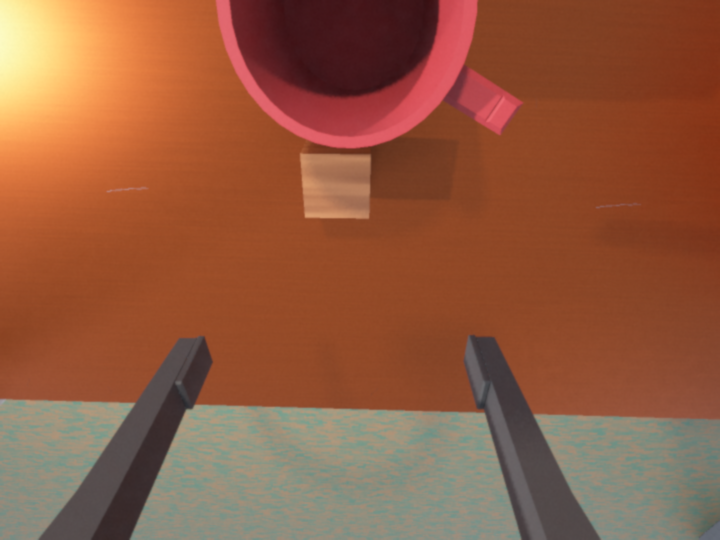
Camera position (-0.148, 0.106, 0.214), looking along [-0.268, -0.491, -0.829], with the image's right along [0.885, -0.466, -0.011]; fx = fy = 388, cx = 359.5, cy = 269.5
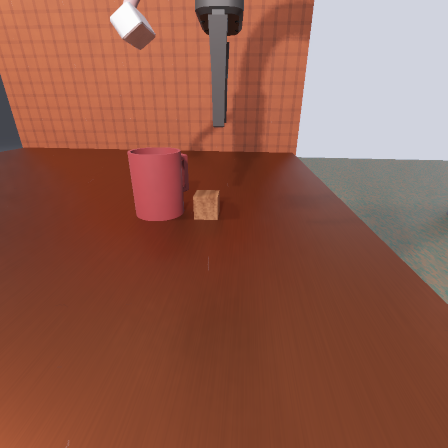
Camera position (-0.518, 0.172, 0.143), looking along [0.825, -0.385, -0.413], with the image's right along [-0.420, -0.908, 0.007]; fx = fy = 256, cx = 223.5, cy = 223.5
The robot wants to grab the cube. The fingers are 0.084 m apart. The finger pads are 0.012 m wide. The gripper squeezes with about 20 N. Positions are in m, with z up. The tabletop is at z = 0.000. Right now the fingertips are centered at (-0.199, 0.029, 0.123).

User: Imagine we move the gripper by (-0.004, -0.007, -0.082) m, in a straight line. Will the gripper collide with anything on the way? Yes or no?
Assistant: No

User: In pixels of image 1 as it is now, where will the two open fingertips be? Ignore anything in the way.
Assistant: (265, 244) and (427, 243)
